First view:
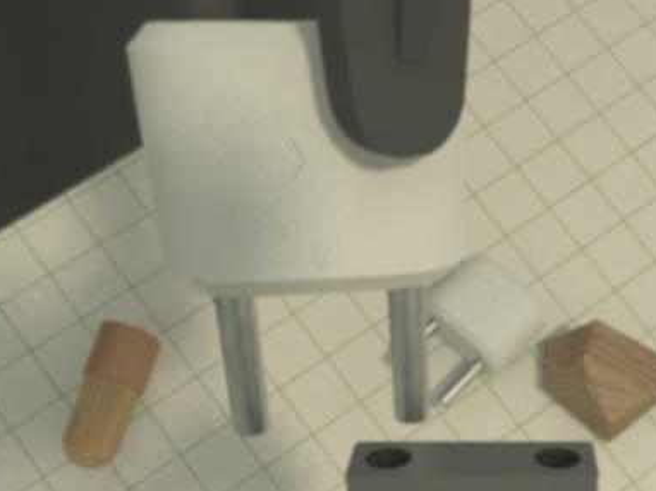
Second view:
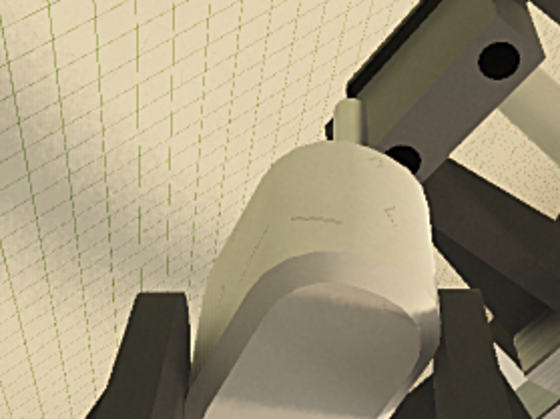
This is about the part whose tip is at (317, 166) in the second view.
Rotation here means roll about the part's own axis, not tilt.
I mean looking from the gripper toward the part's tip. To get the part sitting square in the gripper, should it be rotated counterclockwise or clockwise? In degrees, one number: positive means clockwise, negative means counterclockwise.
-28
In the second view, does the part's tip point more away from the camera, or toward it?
Away
